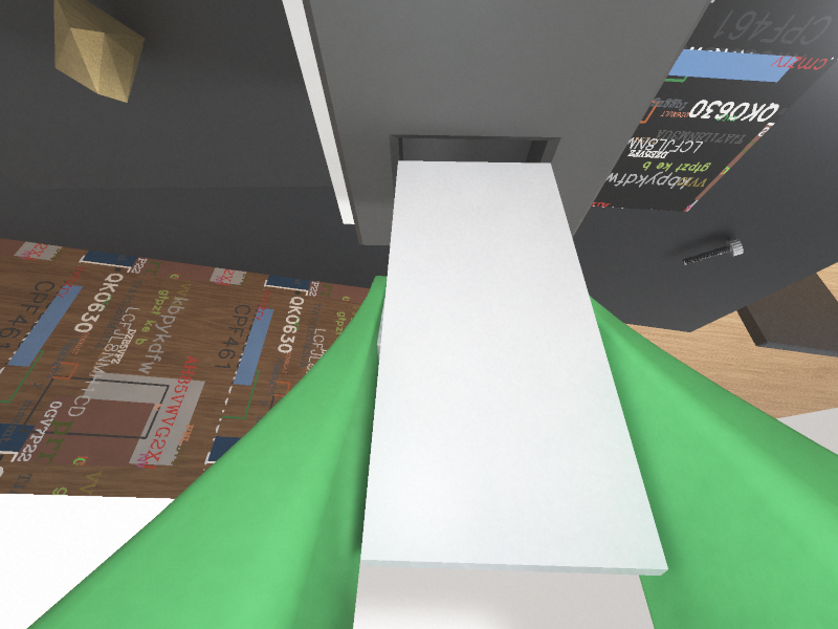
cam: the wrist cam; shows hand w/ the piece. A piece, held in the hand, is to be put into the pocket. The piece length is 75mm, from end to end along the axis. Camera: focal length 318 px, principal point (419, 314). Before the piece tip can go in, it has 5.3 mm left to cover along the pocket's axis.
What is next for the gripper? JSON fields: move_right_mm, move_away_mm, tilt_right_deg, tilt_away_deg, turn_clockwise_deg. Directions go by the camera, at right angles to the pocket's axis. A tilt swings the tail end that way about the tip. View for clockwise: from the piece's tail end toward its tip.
{"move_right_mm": 0.1, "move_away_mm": 0.0, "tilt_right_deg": 0, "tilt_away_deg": 0, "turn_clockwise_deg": 0}
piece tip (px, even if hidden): (468, 194)
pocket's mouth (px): (467, 180)
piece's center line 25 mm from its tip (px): (474, 271)
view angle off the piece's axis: 40 deg
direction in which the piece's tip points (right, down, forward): [0.03, -0.86, 0.50]
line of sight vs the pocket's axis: 37 deg
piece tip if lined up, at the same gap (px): (468, 194)
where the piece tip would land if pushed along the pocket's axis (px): (467, 180)
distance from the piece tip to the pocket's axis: 0.1 mm
